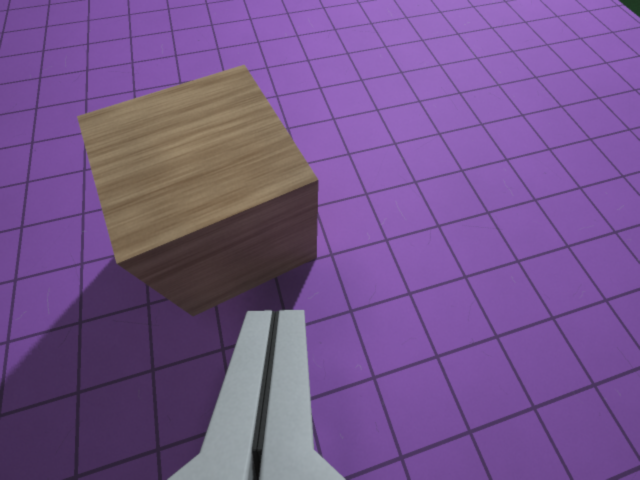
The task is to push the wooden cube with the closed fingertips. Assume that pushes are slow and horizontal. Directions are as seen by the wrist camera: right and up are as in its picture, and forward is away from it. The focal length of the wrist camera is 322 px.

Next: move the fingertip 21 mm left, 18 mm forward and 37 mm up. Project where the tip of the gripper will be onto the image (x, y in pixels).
(222, 213)

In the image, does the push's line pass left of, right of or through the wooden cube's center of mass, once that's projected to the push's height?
Through it

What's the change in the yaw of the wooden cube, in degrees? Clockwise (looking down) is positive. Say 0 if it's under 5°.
0

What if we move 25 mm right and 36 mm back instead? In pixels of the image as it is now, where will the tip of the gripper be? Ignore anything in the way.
(393, 398)

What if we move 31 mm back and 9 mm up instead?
(256, 338)

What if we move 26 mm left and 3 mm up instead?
(187, 326)

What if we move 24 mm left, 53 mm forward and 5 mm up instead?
(239, 291)

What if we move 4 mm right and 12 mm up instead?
(290, 296)
